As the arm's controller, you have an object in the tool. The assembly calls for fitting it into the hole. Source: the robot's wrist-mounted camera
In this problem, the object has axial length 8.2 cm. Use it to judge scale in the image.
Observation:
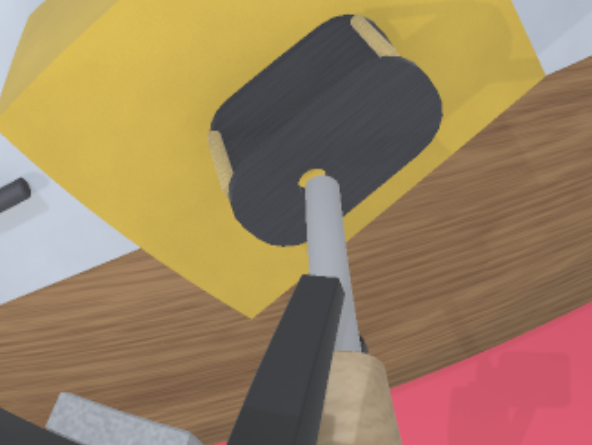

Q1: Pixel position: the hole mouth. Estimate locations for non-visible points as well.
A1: x=314, y=182
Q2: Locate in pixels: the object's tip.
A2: x=322, y=188
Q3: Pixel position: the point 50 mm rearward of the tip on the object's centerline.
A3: x=336, y=335
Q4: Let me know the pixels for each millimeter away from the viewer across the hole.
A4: 2.5
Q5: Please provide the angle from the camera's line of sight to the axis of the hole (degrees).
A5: 41°
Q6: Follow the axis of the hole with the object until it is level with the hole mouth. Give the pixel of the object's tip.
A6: x=309, y=164
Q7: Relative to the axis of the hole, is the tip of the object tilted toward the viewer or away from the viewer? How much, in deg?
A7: away, 3°
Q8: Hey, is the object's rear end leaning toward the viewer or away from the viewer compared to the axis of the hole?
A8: toward
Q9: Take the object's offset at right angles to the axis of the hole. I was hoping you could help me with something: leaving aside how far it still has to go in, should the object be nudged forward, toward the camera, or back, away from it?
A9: back
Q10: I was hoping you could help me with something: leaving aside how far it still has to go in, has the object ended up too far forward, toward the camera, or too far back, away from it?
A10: forward
